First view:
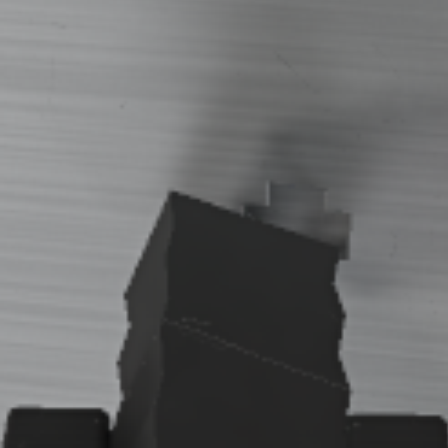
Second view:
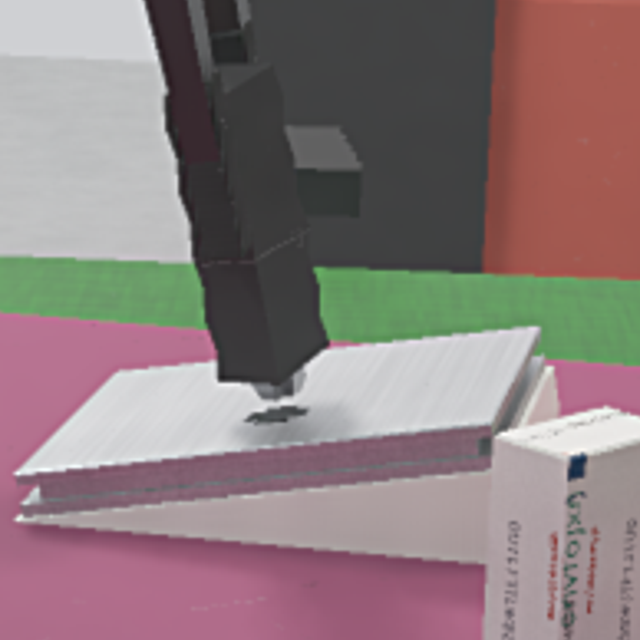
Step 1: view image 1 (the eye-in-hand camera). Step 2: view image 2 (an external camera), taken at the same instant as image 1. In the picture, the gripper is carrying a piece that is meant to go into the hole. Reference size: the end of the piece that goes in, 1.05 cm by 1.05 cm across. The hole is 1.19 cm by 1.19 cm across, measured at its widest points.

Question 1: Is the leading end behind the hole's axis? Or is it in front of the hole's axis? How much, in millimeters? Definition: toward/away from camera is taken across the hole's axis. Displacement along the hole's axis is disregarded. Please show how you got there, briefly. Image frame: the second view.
The second view: leading end at [280, 393], hole at [276, 414]
The first view: leading end at [231, 241], hole at [294, 233]
Let g be the gap along the axis, d the offset away from the second view's camera, and s the offset to the right in the second view
s ≈ 1.4 mm
In the second view it looks 4.0 mm out along the axis: 0.97 g + 0.24 d = 4.0
In the first view it looks -6.6 mm across the axis (right is positive): -0.92 d - 0.4 s = -6.6
Solving: g = 2.5 mm, d = 6.6 mm
Final answer: 6.6 mm behind

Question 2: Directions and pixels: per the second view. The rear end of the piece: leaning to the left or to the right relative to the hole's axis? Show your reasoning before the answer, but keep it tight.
Leading end at [280, 393]
20 mm back along its center line: [261, 298]
If it were straight, that would be at [264, 293]
The difference has a component of 3.5 px to the left
At about 5.23 px/mm, that's 3.5 / 5.23 = 0.7 mm
Its rear end leans asin(0.7 / 20) = 2° that way, so its leading end points to the right
Final answer: left

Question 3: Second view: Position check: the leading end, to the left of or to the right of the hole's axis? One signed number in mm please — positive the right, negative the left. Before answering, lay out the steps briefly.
Leading end at [280, 393], hole at [276, 414]
Gap along the axis ≈ 2.5 mm
Pushed straight in, it lands at [282, 405]
Its miss has a component of 7.0 px to the right
Scale that way ≈ 5.2 px/mm
Offset = 7.0 / 5.2 = 1.3 mm
Final answer: 1.3

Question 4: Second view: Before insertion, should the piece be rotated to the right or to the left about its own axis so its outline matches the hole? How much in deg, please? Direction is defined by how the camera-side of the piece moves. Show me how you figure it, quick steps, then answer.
Across its leading end, its midline runs from [264, 392] to [296, 394]
Matched to the hole, that would run from [261, 395] to [299, 391]
So it's rolled about 21° to the left
Final answer: 21 degrees right

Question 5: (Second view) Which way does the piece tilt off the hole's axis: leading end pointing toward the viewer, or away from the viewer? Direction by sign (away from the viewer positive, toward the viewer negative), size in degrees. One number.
8

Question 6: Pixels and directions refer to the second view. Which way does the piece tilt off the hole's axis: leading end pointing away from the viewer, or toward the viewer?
away

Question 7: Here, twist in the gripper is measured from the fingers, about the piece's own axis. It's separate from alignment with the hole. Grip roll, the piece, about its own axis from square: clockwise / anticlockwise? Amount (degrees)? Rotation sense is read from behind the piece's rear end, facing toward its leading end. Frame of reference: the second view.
21 degrees clockwise

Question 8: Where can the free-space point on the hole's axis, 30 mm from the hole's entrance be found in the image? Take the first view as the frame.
[255, 390]

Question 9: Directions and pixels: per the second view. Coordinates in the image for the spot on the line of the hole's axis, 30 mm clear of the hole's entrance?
[252, 263]

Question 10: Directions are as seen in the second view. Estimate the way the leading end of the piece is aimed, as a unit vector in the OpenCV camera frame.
[0.15, 0.93, 0.34]

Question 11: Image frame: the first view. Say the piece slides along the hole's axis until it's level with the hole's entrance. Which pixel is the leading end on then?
[235, 229]

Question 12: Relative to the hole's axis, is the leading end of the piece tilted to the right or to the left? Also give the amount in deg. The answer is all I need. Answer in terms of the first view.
8 degrees left

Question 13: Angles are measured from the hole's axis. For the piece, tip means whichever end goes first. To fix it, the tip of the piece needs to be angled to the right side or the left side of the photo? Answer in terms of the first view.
It needs to be angled to the right side.

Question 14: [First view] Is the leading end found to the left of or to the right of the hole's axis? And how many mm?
6.5 mm left
